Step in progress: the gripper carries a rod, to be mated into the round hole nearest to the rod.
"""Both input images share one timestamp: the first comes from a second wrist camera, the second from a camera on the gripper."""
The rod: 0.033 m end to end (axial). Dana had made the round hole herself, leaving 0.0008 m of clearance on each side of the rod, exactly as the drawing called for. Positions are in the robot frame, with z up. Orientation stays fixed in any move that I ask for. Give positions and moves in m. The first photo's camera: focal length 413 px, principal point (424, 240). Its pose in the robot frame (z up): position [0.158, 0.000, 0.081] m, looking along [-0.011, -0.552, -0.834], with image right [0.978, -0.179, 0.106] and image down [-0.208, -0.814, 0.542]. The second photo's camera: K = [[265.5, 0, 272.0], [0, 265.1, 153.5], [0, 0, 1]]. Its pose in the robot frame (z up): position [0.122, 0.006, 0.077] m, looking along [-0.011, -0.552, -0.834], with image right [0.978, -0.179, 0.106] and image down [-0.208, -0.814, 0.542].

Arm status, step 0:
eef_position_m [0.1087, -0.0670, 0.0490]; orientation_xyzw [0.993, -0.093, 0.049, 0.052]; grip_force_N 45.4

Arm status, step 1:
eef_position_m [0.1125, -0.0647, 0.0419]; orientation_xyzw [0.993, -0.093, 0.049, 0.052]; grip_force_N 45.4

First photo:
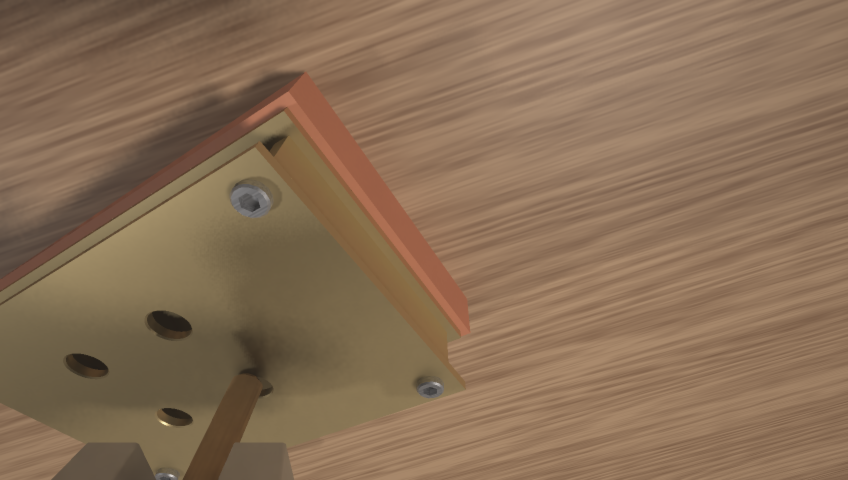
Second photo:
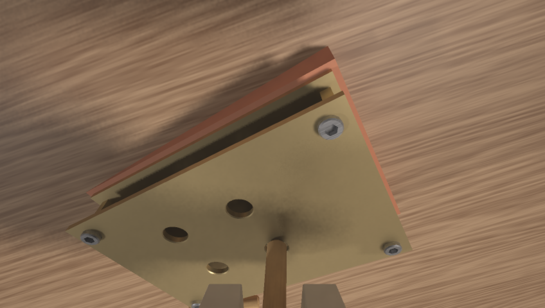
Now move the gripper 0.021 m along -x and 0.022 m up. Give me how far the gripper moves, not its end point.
[-0.0210, 0.0000, 0.0220]
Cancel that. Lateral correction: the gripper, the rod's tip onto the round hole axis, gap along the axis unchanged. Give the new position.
[0.1120, -0.0676, 0.0417]
